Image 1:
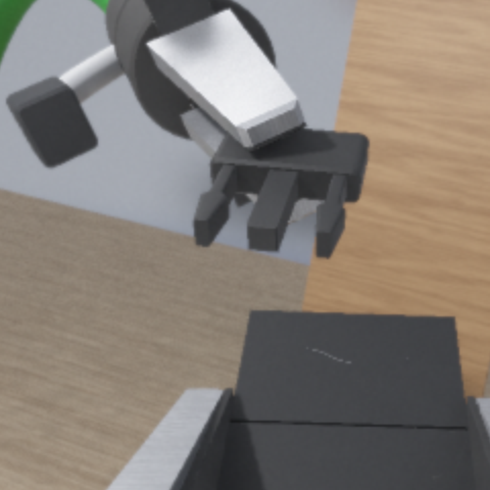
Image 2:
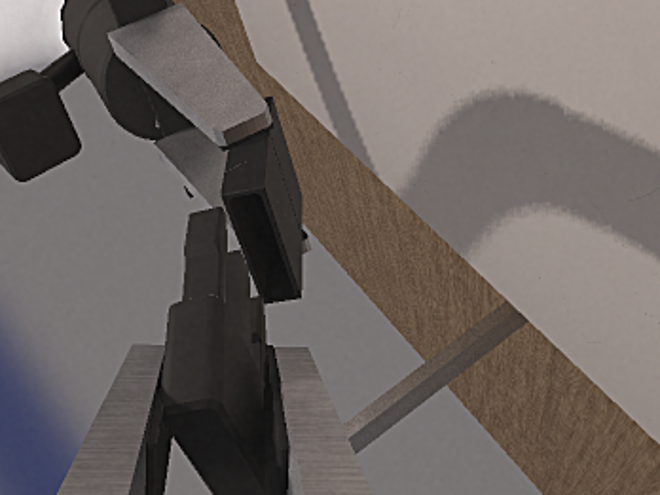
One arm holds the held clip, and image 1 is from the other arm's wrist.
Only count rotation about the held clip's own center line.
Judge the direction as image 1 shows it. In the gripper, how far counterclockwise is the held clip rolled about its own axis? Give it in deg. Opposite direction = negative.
-19

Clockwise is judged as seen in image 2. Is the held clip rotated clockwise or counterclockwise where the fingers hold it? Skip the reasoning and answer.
Counterclockwise

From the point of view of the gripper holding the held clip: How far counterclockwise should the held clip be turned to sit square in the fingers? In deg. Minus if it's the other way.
-19

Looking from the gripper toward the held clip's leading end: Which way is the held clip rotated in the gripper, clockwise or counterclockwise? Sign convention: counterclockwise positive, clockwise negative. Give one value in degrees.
+19
